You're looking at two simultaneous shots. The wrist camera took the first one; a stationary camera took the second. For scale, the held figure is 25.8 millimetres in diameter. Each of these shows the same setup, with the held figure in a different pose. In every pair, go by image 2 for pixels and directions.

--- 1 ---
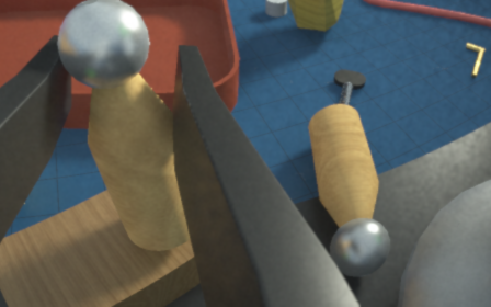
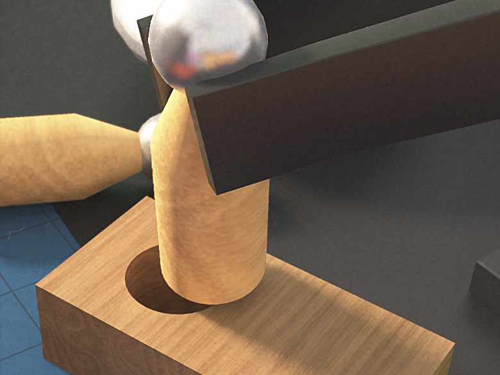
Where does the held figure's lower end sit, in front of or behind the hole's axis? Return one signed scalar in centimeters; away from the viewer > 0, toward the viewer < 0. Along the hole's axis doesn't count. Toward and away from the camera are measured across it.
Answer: +0.03
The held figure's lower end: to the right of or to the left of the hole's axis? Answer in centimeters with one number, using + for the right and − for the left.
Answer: +0.86
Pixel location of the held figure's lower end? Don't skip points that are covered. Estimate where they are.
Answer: [213, 262]
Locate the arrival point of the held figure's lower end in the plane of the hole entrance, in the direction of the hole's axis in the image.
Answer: [213, 276]

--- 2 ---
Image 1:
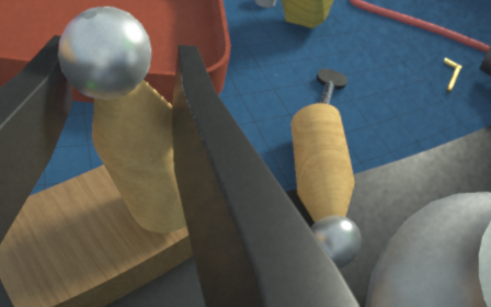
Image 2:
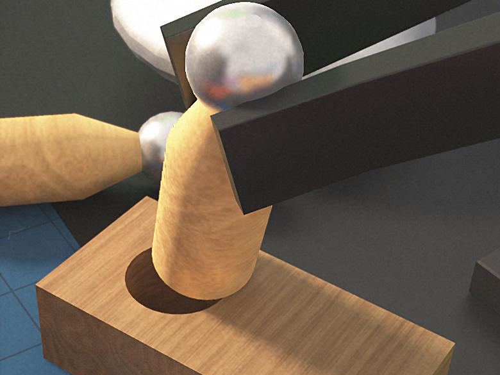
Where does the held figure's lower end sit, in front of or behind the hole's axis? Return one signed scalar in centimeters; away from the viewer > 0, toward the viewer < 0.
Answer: +0.39
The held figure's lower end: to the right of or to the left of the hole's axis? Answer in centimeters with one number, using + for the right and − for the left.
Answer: +0.62
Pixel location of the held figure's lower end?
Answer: [203, 255]
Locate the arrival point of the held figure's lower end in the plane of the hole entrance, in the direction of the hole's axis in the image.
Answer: [203, 266]
